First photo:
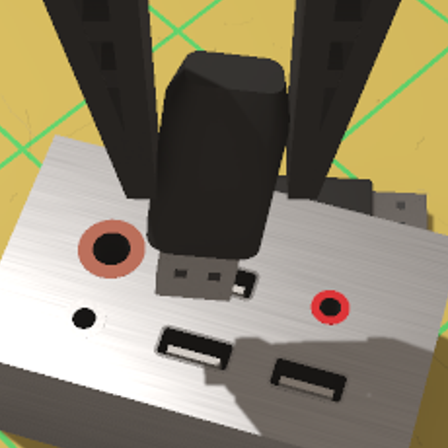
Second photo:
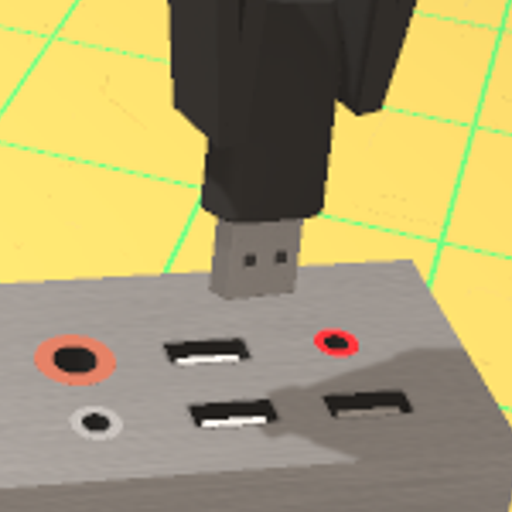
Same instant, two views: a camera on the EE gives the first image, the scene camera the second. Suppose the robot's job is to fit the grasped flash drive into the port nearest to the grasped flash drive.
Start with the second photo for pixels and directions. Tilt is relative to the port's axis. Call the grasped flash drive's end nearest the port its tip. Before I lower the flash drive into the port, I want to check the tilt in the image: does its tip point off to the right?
Yes

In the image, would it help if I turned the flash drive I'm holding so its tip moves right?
No

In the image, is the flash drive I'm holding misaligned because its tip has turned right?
Yes

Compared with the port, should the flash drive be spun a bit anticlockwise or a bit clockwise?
clockwise

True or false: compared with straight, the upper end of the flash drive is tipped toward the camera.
False
